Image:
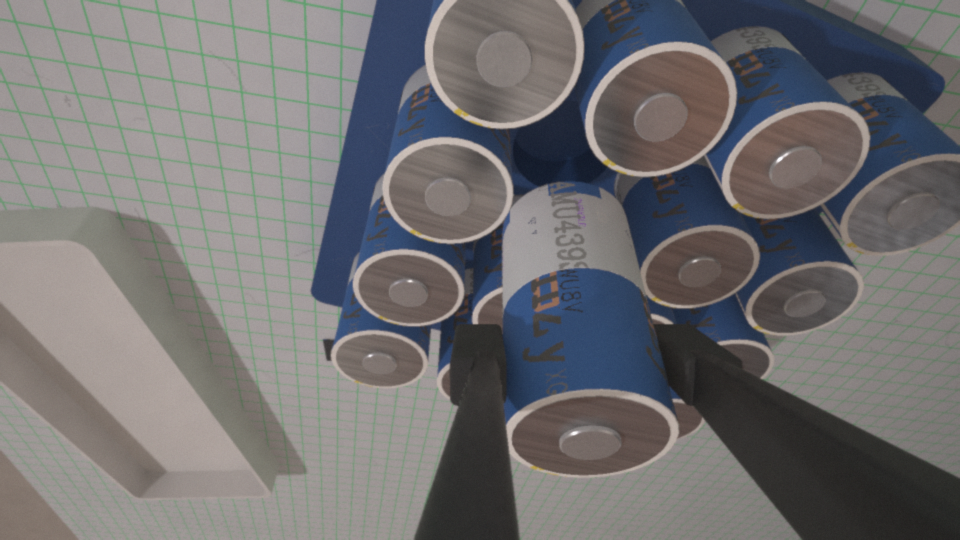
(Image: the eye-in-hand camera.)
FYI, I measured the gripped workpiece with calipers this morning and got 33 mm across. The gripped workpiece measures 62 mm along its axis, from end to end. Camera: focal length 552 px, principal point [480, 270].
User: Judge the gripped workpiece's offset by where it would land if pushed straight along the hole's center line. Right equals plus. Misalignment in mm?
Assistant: -4 mm
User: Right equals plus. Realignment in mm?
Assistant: 4 mm
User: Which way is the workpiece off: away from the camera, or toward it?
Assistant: toward
